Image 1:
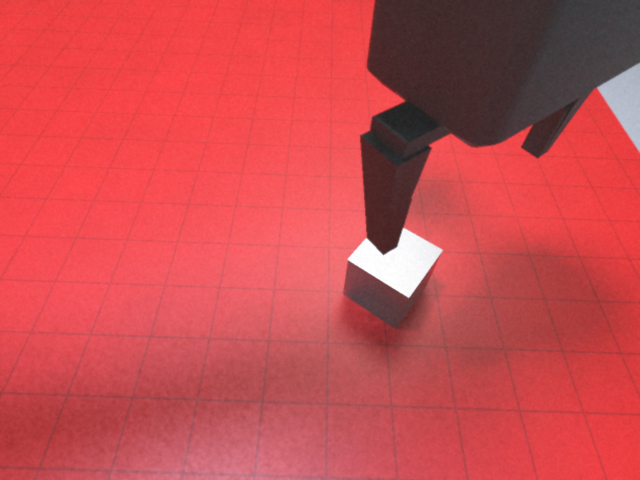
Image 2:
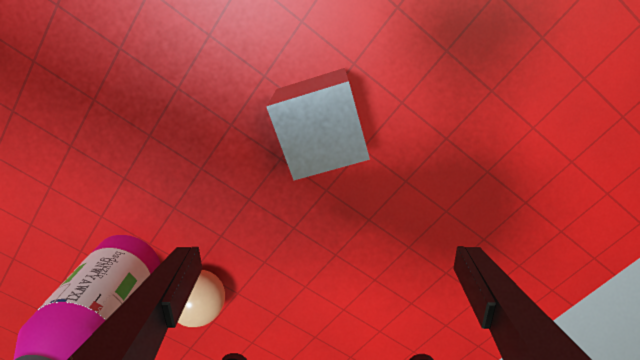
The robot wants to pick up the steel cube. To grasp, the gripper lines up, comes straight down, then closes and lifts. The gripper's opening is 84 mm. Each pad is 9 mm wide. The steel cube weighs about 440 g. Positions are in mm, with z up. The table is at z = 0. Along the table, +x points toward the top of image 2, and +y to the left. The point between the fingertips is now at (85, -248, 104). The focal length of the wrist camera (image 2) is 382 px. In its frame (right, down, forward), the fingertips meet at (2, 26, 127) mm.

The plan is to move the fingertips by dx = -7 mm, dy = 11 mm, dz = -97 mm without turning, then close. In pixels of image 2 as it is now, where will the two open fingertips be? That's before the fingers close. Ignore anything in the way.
(234, 164) and (381, 163)

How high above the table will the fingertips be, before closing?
7 mm

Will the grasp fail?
Yes

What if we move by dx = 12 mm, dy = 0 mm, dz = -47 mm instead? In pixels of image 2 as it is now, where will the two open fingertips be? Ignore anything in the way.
(229, 169) and (425, 168)

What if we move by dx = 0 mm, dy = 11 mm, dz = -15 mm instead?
(182, 232) and (411, 232)

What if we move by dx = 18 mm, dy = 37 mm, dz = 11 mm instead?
(53, 230) and (344, 229)

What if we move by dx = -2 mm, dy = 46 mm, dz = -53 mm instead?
(137, 190) and (318, 190)
